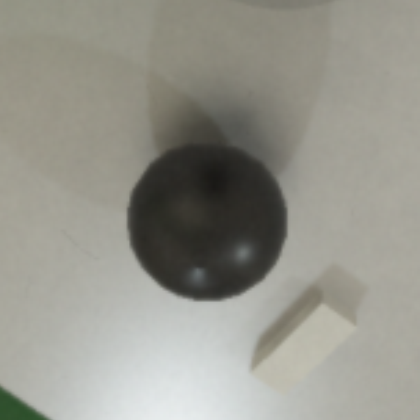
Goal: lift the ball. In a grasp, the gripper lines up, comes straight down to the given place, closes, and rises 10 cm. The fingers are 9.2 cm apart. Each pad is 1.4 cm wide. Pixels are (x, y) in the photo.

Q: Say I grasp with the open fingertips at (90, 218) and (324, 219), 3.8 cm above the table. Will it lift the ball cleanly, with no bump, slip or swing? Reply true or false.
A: true
